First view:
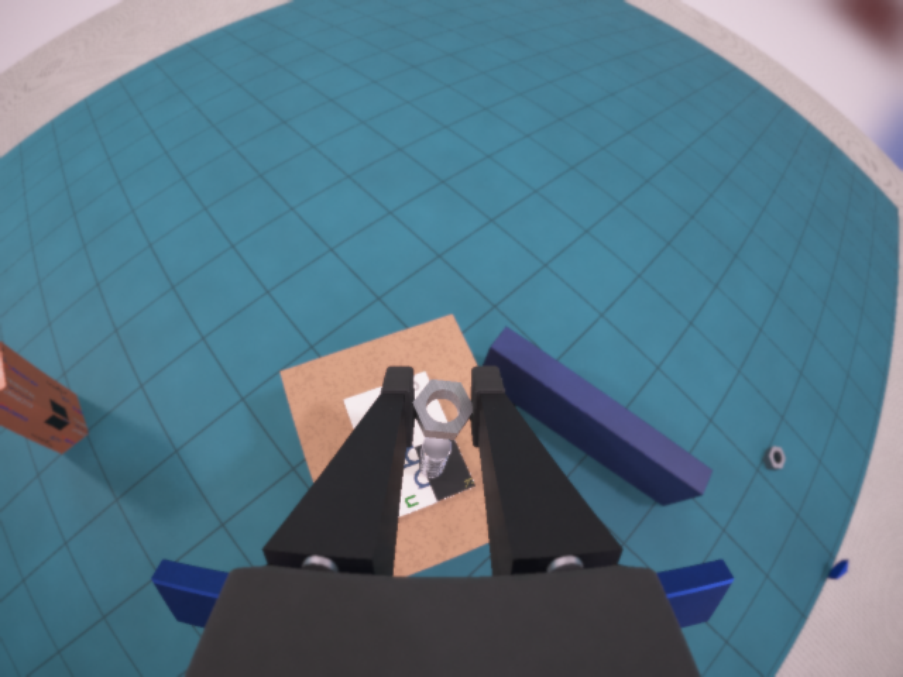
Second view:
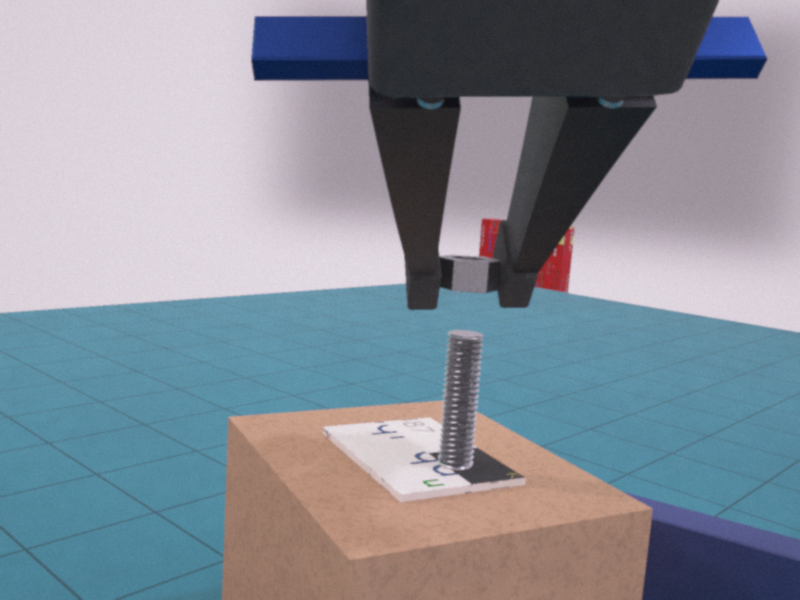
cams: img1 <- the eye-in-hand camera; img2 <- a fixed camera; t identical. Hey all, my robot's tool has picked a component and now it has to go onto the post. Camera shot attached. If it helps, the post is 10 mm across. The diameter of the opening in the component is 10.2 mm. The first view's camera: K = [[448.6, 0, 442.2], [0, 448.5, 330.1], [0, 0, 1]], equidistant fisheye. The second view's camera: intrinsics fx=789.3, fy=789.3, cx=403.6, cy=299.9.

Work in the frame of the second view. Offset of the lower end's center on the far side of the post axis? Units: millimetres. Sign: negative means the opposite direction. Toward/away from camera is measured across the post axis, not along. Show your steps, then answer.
The second view: lower end at (467, 288), post at (465, 333)
The first view: lower end at (441, 414), post at (437, 446)
Let g be the gap along the axis, d the offset away from the second view's camera, and s the offset to the right in the second view
s ≈ -0.6 mm
In the second view it looks 12.6 mm out along the axis: 0.98 g + 0.19 d = 12.6
In the first view it looks 10.0 mm out along the axis: 0.24 g + 0.96 d + 0.11 s = 10.0
Solving: g = 11.4 mm, d = 7.6 mm
Final answer: 7.6

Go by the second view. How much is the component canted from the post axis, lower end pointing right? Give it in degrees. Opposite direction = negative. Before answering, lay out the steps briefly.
Lower end at (467, 288)
10 mm back along its center line: (470, 252)
If it were straight, that would be at (470, 252)
The difference has a component of 0.0 px right
At about 3.6 px/mm, that's 0.0 / 3.6 = 0.0 mm
Its top leans asin(0.0 / 10) = 0° that way
Final answer: 0

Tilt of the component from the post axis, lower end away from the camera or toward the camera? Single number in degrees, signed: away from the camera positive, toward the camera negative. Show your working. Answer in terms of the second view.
If it were straight, the component would be seen about 82° from end-on
It's seen about 82° from end-on
Its top leans 82 - 82 = 0°
Final answer: 0
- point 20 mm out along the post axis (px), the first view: (441, 430)
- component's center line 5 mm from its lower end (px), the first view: (442, 409)
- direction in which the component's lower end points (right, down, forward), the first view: [-0.08, 0.47, 0.88]
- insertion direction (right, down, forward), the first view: [-0.08, 0.47, 0.88]
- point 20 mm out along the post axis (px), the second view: (471, 260)
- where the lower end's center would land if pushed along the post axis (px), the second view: (463, 328)
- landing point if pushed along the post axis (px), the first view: (438, 424)

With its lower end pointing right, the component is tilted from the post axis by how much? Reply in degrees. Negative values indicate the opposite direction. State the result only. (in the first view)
0
